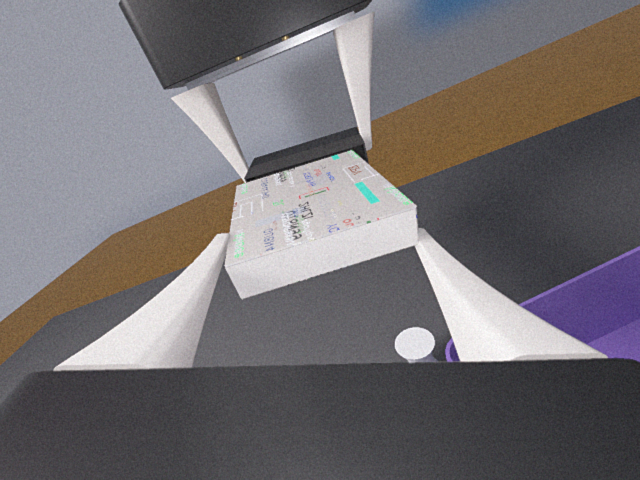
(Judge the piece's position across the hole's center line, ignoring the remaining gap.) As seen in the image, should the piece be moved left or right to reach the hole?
Right
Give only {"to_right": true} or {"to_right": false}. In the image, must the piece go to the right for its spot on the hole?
{"to_right": true}
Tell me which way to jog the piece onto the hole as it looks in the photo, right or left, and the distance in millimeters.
Right, 7.0 millimeters
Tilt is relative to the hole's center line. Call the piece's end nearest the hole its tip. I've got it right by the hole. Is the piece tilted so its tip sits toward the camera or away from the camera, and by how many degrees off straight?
Tip away from the camera, 4°
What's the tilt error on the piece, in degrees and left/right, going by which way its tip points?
9° left
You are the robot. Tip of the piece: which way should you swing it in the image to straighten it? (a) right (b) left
a
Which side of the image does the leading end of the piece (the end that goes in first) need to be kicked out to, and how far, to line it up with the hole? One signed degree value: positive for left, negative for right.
-9°
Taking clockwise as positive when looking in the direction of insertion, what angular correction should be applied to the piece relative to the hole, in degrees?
-2°
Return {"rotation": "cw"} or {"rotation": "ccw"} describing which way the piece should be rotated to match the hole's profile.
{"rotation": "ccw"}
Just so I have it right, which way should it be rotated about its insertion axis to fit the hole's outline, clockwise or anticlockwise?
Anticlockwise
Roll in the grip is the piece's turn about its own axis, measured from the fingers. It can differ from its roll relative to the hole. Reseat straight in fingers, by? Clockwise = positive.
+13°
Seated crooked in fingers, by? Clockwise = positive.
-13°
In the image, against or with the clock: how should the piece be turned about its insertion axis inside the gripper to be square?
with the clock
